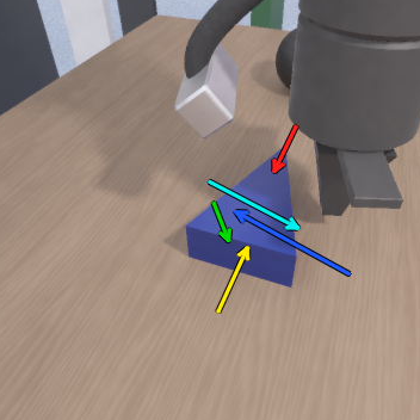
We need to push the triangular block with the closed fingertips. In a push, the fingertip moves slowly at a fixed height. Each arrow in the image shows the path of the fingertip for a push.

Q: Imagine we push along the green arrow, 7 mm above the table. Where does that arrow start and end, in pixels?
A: From (213, 203) to (228, 240)

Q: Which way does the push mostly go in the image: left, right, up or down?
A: down

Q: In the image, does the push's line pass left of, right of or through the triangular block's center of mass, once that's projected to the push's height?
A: Left of it

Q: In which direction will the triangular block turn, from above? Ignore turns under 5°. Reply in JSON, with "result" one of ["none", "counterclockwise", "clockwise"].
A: {"result": "counterclockwise"}
